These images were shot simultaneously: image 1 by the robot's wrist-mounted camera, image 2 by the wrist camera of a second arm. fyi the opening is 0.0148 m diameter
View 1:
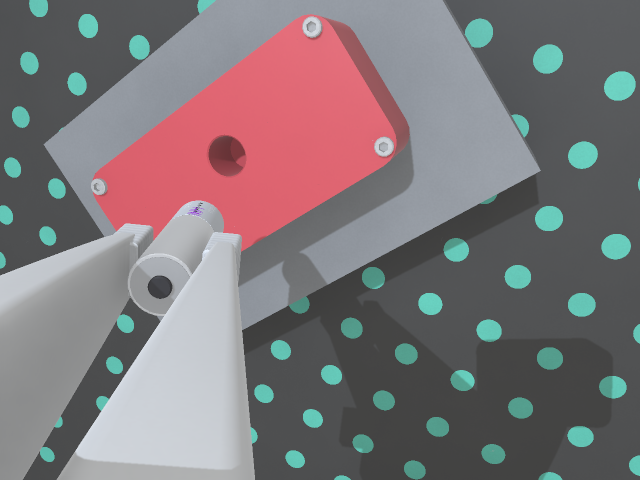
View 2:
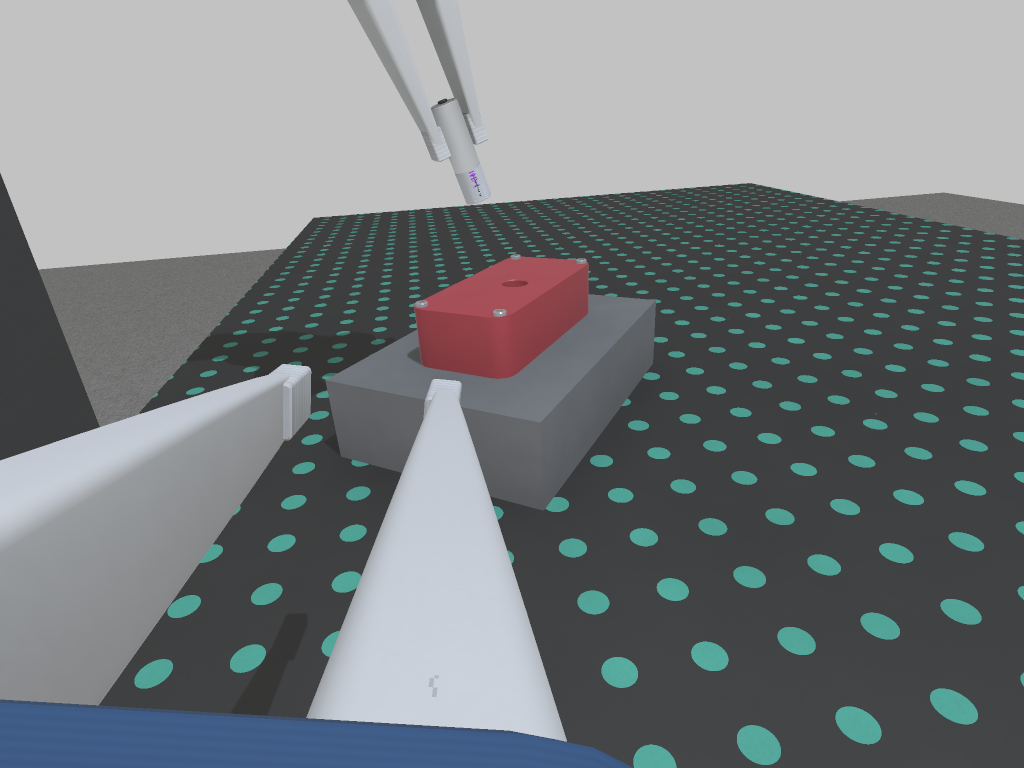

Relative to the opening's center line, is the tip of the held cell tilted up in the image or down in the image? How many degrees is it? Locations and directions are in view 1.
up, 7°
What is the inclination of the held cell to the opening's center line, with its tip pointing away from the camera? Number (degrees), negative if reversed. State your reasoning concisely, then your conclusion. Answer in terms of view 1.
Tip at (199, 224)
50 mm back along its center line: (160, 286)
If it were straight, that would be at (90, 281)
The difference has a component of 53.6 px toward the camera
At about 3.82 px/mm, that's 53.6 / 3.82 = 14.0 mm
Its back end leans asin(14.0 / 50) = 16° that way, so its tip points away from the camera
Answer: 16
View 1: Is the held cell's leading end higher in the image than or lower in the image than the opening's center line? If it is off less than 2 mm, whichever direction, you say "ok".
lower
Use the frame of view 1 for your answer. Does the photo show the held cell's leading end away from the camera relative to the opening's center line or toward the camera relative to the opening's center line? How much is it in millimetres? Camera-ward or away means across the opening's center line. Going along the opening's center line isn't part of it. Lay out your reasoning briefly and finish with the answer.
View 1: tip at (199, 224), opening at (226, 156)
View 2: tip at (478, 199), opening at (514, 283)
Let g be the gap along the axis, d the offset away from view 1's camera, and s the offset downward in view 1
s ≈ 16.7 mm
In view 1 it looks 13.8 mm out along the axis: 0.45 g + 0.89 d - 0.08 s = 13.8
In view 2 it looks 45.5 mm out along the axis: 0.96 g + 0.21 d + 0.16 s = 45.5
Solving: g = 46.0 mm, d = -6.2 mm
Answer: toward, 6.2 mm
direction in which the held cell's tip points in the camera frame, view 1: [-0.03, -0.29, 0.96]
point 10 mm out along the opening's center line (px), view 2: (513, 265)
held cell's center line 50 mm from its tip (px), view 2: (443, 102)
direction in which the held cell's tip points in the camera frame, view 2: [0.32, 0.79, 0.52]
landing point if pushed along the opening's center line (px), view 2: (485, 282)
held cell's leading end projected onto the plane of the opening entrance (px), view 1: (258, 193)
